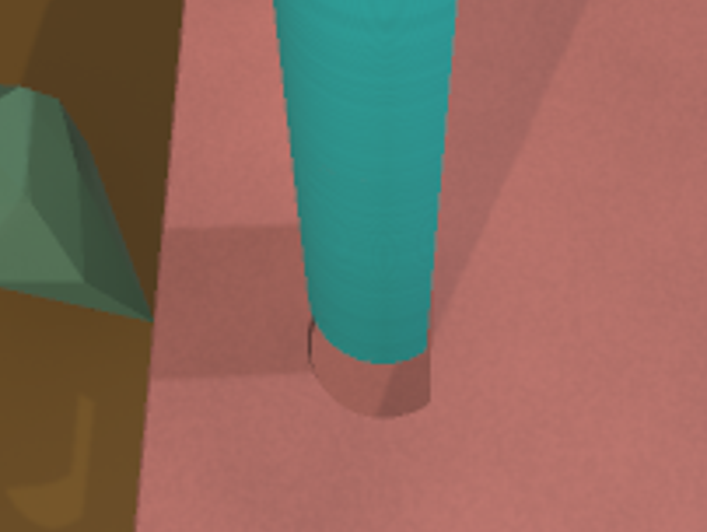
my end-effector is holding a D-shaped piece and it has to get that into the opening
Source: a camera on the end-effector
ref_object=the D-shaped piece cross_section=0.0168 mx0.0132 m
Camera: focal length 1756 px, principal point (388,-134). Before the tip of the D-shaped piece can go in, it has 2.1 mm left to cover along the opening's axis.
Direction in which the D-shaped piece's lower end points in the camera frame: [-0.01, 0.50, 0.86]

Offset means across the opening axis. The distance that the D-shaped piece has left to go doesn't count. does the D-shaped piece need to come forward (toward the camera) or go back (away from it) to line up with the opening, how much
forward, 5 mm

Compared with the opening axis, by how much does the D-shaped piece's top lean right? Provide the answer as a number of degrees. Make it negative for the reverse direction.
6

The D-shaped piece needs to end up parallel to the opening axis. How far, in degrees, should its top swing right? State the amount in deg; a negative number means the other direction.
-6
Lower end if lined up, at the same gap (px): (383,332)

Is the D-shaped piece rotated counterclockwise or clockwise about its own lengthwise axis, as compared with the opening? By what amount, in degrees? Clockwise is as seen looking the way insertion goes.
Counterclockwise, 1°

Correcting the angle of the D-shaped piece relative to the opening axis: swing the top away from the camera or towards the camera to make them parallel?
Away

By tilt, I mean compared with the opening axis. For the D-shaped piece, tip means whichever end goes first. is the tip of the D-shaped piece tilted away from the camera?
yes
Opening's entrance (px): (385,338)
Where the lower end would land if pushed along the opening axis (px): (384,293)
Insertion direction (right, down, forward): [0.10, 0.51, 0.86]
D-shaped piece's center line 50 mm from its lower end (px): (384,117)
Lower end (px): (382,288)
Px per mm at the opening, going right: 9.1
